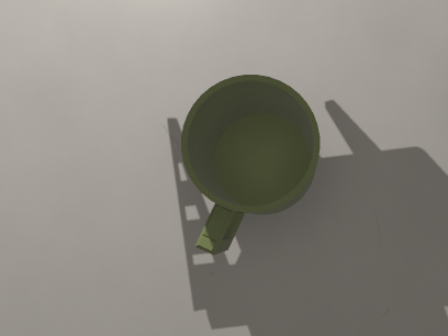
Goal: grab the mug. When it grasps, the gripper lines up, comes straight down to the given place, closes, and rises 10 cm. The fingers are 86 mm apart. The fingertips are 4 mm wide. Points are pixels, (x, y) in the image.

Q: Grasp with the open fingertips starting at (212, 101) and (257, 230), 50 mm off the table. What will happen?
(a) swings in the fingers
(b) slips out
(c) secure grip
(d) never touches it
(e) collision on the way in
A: c
